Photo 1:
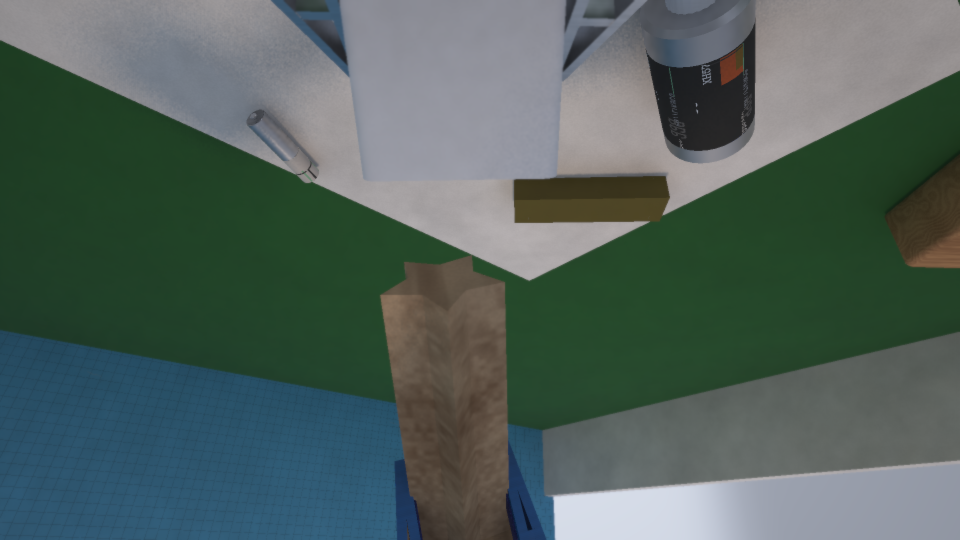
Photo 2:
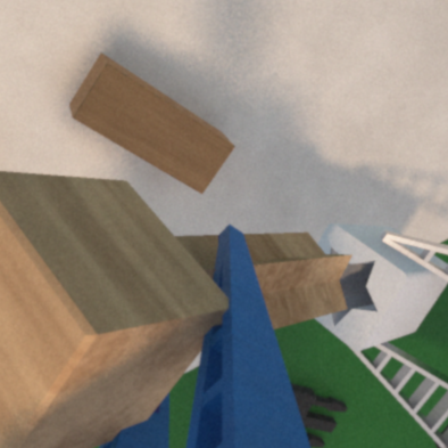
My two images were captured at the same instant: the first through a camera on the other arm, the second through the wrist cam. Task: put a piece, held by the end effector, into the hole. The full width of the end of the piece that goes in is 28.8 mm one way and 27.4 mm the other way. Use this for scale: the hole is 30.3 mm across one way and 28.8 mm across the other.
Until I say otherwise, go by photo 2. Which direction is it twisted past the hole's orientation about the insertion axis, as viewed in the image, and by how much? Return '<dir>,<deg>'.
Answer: clockwise,10

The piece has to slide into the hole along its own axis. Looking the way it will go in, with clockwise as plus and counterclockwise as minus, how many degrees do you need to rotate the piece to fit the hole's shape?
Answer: -10°

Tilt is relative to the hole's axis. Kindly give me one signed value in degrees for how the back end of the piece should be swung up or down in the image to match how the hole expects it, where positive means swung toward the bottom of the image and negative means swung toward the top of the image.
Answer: -2°

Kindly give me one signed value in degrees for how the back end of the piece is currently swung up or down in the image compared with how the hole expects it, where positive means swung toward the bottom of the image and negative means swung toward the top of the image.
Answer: +2°

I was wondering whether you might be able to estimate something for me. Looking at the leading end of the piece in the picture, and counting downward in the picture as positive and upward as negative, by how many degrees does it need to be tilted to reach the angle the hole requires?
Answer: +2°

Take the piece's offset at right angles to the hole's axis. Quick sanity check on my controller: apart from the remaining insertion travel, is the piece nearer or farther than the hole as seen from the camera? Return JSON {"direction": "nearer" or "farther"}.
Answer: {"direction": "nearer"}

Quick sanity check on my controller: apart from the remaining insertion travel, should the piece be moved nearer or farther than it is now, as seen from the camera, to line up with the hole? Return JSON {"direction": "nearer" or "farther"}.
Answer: {"direction": "farther"}

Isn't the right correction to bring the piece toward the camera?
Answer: No

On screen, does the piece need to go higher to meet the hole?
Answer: No

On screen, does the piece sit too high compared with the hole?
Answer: Yes

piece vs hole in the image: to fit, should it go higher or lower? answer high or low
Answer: low
